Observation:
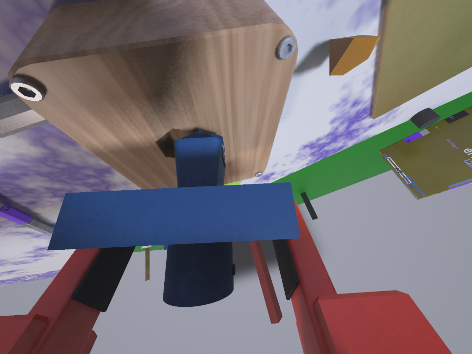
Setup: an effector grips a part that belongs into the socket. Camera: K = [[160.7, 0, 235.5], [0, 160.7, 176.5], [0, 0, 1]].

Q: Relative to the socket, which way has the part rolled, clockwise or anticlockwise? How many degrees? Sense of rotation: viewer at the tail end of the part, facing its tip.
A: 1.0° anticlockwise

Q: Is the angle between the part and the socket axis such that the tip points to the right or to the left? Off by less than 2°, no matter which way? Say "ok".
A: Right

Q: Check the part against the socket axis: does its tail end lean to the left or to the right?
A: Left

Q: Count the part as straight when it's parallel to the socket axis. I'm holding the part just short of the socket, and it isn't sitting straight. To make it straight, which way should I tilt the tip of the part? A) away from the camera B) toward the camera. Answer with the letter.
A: A

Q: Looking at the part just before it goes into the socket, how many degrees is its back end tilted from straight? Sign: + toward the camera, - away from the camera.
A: -9.6°

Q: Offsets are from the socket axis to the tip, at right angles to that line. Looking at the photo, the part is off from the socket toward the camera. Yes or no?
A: Yes

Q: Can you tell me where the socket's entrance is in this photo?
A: [181, 145]

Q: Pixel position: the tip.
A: [204, 143]

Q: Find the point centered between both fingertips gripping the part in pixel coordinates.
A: [203, 217]

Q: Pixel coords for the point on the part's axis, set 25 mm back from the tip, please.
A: [202, 201]

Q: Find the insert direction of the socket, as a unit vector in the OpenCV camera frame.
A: [-0.25, -0.86, 0.45]

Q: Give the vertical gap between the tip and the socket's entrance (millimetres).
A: 2.9

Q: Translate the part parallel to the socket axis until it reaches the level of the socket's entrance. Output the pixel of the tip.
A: [203, 137]

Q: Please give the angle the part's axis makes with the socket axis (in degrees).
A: 14.3
